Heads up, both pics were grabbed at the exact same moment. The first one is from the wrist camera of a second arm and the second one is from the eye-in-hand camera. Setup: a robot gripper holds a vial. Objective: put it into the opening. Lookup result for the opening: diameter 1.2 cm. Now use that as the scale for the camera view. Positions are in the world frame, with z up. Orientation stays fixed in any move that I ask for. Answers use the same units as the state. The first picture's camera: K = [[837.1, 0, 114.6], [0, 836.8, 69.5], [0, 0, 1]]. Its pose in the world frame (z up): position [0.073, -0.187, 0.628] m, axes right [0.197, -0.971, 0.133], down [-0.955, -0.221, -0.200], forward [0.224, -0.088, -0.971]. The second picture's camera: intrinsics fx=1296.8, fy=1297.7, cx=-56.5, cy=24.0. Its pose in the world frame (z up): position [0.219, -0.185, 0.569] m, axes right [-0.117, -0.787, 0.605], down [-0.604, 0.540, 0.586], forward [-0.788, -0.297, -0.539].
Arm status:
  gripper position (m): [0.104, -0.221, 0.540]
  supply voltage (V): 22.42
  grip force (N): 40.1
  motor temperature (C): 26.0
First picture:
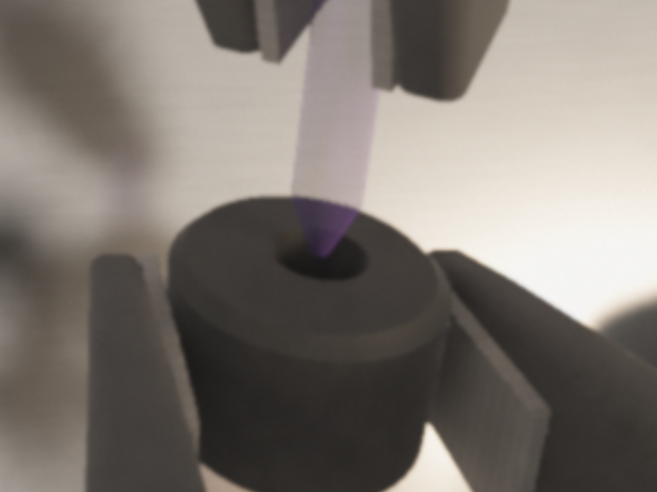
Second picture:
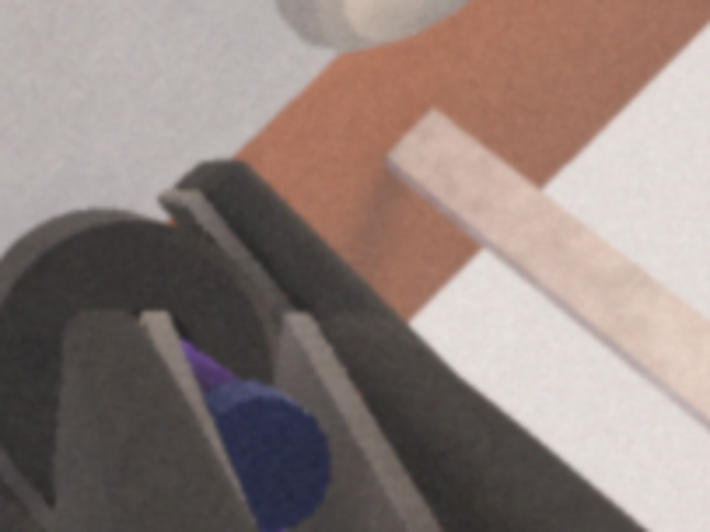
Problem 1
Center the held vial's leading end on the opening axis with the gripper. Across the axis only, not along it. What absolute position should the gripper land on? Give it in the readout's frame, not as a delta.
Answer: [0.104, -0.221, 0.540]
